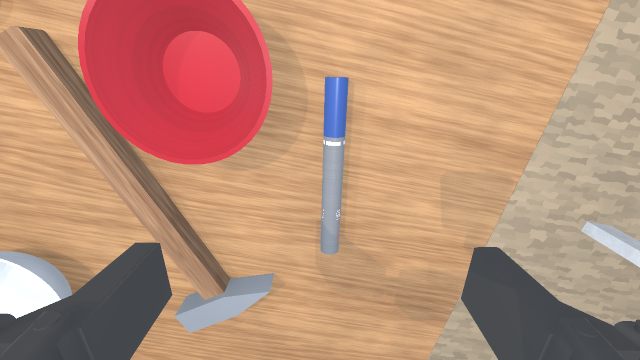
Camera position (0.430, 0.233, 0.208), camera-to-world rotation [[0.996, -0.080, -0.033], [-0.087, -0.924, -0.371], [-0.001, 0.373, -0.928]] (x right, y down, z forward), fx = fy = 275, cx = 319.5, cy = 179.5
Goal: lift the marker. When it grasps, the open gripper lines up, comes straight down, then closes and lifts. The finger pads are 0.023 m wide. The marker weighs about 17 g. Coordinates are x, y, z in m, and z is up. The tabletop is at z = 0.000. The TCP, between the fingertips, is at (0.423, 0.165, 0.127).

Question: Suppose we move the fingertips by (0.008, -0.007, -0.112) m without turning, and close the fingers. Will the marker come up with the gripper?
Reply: No.

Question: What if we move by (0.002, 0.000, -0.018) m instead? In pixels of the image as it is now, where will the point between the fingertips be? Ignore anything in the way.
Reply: (321, 243)

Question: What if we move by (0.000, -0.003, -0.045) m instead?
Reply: (318, 217)

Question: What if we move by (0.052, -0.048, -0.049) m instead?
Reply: (413, 274)
